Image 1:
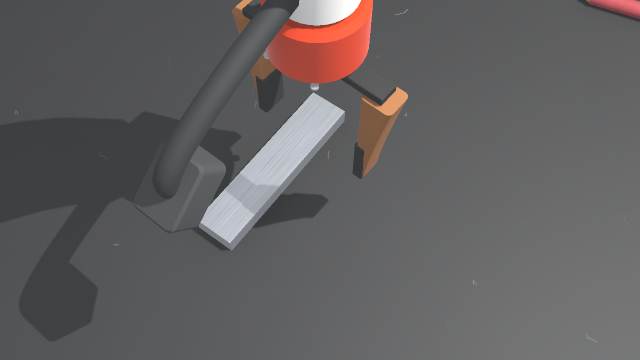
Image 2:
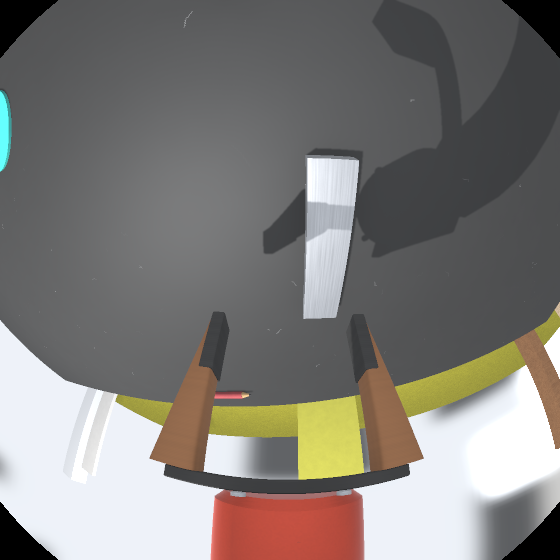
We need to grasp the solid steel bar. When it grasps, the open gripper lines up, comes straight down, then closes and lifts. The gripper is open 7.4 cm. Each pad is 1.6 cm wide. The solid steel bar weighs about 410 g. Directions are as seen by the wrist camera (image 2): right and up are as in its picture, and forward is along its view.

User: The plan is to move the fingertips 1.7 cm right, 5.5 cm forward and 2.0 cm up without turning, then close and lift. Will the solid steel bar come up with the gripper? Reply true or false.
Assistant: true
